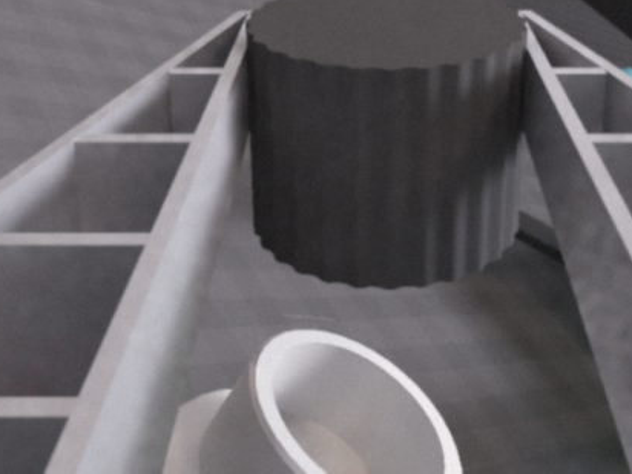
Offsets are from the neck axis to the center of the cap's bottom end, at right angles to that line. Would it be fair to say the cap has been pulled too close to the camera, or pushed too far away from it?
pushed
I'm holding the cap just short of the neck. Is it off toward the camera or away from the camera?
It's off away from the camera.
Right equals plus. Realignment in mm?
13.8 mm
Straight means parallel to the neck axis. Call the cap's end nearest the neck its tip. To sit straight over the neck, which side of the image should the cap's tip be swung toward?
Left
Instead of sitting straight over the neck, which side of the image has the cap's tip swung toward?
Right
